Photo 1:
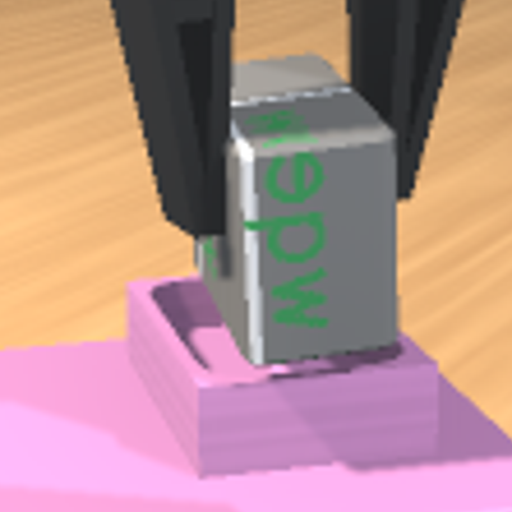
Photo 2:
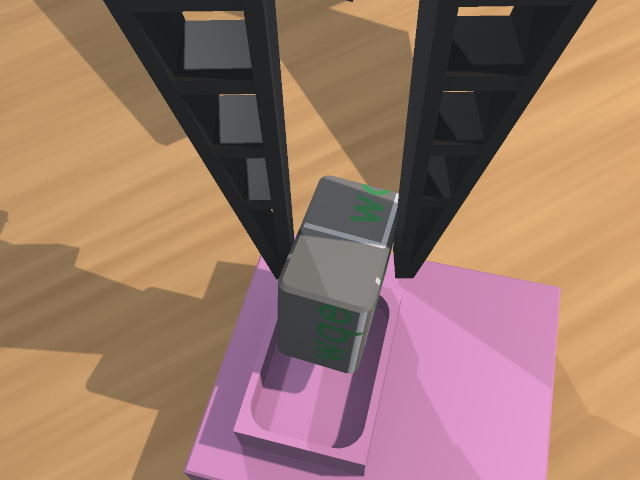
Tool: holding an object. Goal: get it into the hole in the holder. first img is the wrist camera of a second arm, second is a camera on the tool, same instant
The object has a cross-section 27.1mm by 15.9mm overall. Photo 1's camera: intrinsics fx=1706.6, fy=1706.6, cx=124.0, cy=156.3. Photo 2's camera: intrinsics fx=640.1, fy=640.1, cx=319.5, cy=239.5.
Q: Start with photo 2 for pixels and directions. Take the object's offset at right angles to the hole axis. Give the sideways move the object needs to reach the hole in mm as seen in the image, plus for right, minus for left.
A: -3 mm
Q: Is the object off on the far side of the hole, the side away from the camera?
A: Yes
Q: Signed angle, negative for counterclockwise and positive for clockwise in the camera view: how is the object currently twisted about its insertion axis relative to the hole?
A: 2°
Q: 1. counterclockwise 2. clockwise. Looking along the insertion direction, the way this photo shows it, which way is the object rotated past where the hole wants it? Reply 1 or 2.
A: 2
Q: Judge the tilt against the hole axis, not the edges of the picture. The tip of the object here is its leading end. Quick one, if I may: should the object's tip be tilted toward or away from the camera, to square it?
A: Away
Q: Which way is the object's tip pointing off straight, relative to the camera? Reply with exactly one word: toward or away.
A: toward
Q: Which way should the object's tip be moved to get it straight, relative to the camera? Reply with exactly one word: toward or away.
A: away
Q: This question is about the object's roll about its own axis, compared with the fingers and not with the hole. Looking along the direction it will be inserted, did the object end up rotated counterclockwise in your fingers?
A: No
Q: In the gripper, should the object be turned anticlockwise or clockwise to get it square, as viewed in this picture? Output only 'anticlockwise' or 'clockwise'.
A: anticlockwise
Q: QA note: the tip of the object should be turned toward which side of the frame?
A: Right
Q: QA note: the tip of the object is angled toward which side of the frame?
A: Left
